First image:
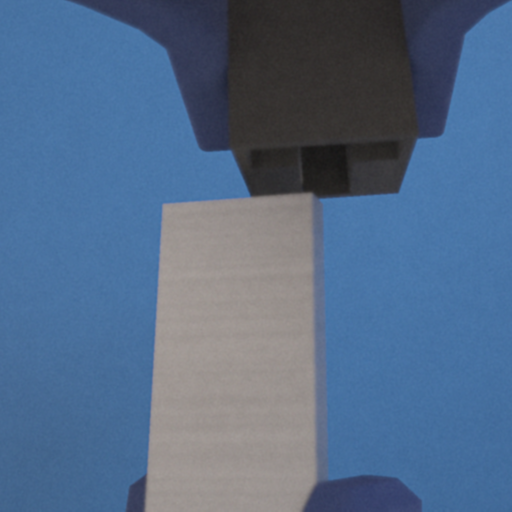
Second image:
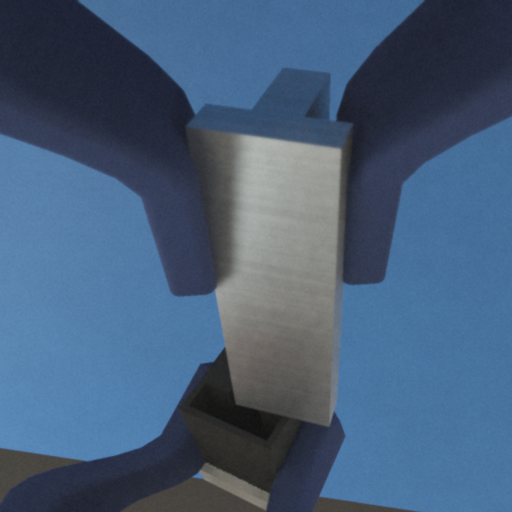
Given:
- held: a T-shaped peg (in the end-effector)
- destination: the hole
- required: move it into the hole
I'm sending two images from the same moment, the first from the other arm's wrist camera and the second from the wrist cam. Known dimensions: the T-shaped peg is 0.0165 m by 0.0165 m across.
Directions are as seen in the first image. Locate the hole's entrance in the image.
[326, 172]

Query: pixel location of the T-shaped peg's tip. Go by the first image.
[260, 214]

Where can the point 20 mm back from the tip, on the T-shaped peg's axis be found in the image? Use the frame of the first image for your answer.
[259, 392]

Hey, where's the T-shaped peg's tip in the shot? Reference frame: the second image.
[295, 377]

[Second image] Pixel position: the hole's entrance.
[251, 386]

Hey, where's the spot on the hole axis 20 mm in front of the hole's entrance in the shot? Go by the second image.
[230, 316]

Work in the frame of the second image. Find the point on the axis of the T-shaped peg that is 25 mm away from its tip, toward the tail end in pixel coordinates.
[292, 272]

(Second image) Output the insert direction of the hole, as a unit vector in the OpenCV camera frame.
[0.08, 0.63, 0.77]

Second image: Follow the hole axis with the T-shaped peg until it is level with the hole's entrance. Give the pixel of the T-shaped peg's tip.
[297, 388]

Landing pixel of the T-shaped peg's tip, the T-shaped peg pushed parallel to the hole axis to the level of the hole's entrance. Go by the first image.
[260, 186]

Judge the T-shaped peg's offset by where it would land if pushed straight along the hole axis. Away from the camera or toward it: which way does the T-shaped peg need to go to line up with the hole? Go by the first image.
toward

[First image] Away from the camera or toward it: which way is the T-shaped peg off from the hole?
away

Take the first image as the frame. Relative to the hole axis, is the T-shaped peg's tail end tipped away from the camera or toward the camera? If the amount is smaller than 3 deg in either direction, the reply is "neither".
Away

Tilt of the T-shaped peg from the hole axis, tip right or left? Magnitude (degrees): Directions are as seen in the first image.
Right, 2 deg

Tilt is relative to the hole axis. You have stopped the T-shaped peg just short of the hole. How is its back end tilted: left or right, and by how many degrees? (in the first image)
Left, 2°

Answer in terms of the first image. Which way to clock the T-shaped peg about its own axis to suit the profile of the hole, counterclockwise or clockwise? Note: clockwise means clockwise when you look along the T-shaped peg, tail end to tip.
Clockwise

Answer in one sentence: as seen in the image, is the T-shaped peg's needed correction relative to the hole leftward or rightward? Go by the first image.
Its needed correction is rightward.

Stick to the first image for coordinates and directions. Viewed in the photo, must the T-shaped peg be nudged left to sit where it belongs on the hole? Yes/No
No
